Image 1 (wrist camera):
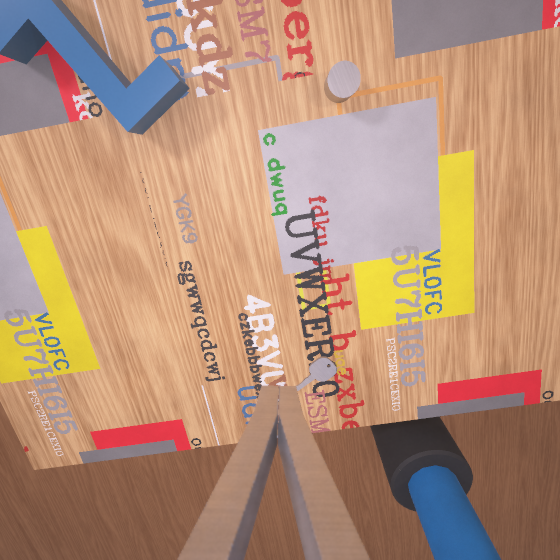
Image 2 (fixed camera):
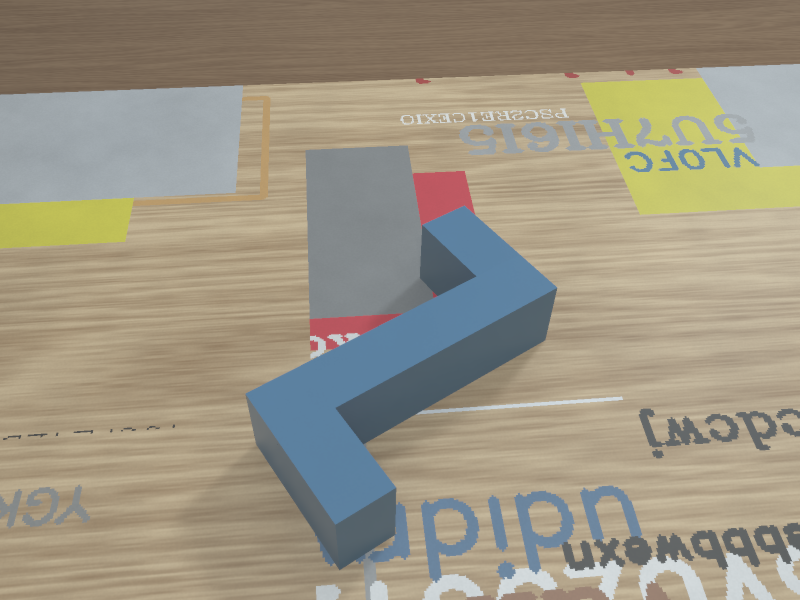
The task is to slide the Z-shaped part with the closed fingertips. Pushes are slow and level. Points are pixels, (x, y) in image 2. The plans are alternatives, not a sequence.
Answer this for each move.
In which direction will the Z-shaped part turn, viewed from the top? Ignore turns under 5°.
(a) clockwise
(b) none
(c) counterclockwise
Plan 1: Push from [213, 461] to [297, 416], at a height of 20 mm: b
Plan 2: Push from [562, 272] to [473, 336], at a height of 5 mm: b
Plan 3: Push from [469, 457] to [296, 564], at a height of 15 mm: a
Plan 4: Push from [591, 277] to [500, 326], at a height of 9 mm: b
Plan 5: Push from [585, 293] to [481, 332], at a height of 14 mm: b
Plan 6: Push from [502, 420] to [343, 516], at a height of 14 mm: a
